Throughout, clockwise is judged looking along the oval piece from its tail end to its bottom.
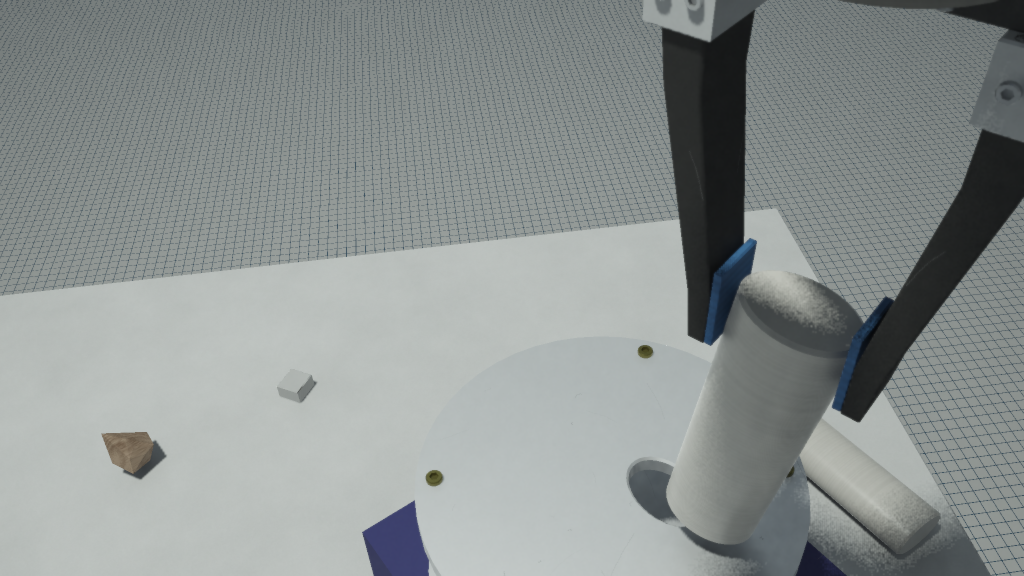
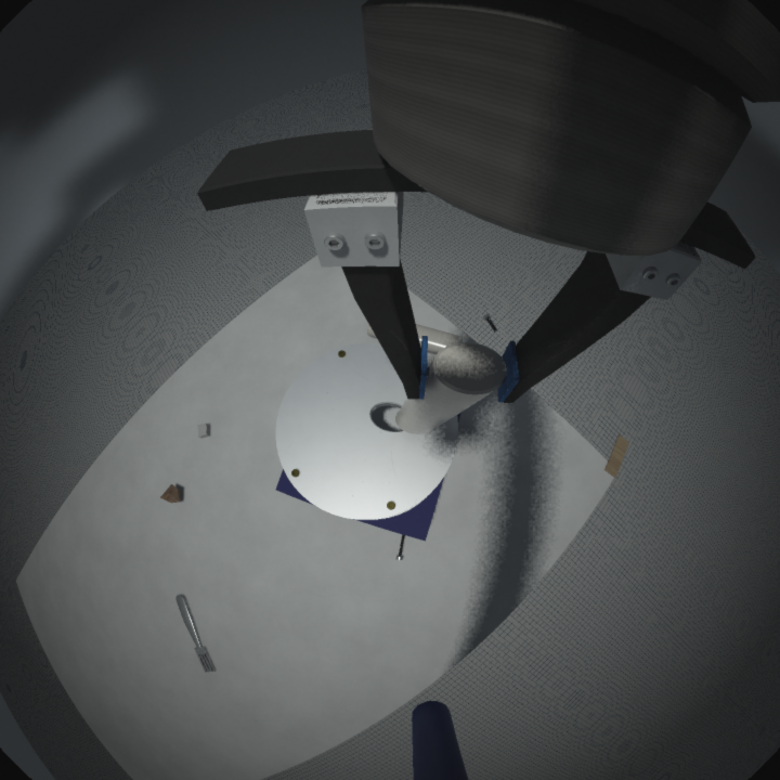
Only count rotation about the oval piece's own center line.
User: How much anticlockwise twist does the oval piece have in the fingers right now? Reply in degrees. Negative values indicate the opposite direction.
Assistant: 4
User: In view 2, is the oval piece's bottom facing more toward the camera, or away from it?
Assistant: Away
